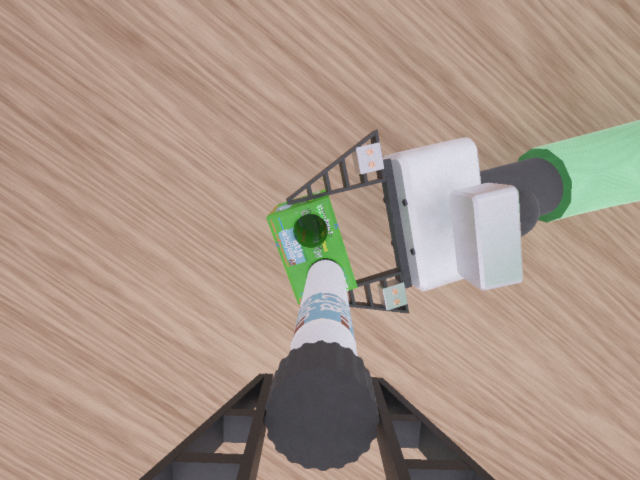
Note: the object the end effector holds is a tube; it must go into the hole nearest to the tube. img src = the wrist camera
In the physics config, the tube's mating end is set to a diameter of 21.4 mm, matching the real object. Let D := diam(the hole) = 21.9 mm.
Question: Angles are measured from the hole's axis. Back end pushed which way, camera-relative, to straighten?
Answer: Away from the camera.
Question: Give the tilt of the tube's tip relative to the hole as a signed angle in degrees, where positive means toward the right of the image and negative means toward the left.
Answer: +2°
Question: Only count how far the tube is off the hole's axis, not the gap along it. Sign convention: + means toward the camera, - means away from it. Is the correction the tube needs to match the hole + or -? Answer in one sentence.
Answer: The correction is -.
